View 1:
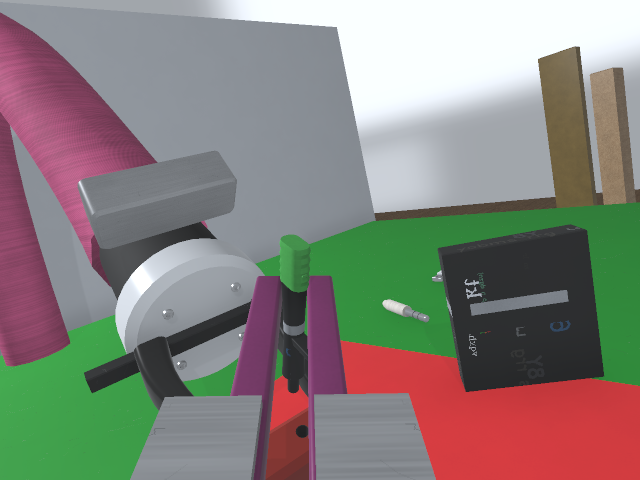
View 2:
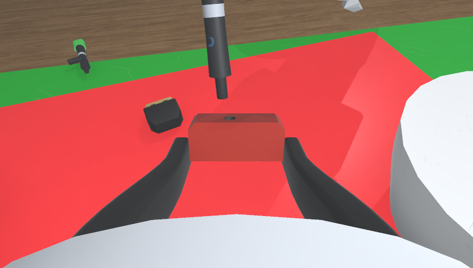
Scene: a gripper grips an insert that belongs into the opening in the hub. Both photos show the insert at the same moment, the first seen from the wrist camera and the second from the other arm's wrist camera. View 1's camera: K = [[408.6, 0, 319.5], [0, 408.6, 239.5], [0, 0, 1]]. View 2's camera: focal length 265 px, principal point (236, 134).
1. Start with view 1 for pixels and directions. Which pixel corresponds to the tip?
(293, 388)

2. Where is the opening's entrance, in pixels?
(302, 431)

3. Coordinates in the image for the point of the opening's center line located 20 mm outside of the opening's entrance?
(302, 395)

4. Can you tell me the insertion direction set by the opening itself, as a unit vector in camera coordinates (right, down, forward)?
[-0.02, 0.83, 0.56]

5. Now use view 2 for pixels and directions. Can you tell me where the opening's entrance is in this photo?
(229, 118)

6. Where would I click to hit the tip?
(222, 97)

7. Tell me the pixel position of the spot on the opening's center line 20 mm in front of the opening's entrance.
(229, 69)

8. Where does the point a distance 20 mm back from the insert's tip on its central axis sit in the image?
(216, 40)

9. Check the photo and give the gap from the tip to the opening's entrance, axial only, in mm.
11.0 mm

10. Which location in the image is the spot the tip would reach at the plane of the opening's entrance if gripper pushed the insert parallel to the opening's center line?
(223, 126)

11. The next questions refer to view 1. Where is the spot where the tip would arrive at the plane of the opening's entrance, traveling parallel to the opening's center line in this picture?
(293, 407)

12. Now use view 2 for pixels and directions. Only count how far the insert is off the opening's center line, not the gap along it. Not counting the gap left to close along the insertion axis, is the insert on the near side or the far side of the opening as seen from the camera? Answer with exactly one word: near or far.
near

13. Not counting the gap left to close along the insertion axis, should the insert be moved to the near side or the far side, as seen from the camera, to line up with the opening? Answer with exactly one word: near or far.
far

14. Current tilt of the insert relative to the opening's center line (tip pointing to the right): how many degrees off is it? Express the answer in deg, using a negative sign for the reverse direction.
5

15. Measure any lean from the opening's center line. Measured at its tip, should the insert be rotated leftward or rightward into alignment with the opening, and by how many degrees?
Leftward, 5°

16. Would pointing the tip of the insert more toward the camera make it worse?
No

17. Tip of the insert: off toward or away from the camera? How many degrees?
Away, 4°

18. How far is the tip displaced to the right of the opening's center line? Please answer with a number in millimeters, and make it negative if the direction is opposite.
-2.8

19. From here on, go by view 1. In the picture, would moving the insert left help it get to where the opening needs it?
No

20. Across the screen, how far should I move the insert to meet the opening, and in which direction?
3.0 mm to the right

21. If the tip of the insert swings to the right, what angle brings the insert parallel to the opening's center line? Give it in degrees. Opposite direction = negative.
1
